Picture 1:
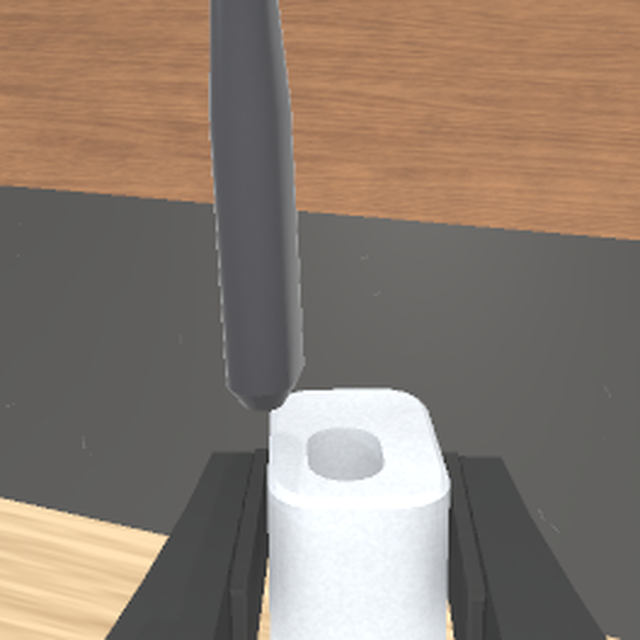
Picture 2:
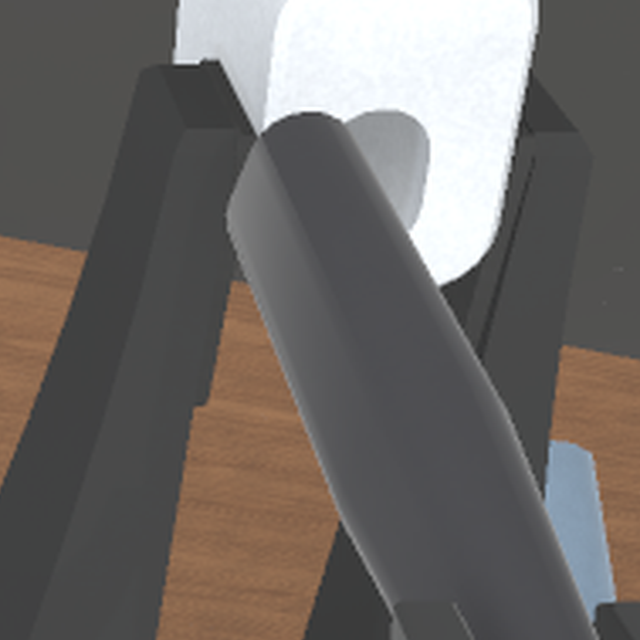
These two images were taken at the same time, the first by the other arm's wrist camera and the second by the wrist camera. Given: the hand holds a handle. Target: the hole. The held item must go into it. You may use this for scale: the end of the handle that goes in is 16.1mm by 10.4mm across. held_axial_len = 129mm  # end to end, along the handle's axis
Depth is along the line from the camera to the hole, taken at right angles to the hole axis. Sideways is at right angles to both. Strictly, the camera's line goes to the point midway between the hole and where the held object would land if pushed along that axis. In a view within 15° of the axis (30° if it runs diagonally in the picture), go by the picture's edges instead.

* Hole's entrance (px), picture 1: [344, 452]
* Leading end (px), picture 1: [267, 398]
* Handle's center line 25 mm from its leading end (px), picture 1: [258, 244]
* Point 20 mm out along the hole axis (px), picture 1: [344, 327]
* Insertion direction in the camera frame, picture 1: [0.01, 0.98, 0.20]
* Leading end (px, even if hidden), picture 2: [281, 165]
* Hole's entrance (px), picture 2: [371, 184]
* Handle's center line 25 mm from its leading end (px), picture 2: [350, 312]
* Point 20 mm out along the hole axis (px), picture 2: [440, 293]
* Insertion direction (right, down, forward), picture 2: [-0.12, -0.50, 0.86]
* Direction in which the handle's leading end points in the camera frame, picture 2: [-0.08, -0.51, 0.86]
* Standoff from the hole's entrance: 0.0062 m
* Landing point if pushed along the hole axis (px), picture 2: [264, 134]
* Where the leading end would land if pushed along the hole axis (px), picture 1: [267, 434]
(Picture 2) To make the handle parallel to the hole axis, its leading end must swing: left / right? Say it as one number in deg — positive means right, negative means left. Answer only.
-2
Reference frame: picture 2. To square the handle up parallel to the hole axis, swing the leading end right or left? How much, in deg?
2° left
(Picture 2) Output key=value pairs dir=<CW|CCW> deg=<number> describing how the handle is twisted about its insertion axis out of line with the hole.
dir=CW deg=16
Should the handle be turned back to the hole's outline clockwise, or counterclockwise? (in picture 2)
counterclockwise
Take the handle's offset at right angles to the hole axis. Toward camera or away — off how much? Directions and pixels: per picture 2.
11.7 mm toward the camera.
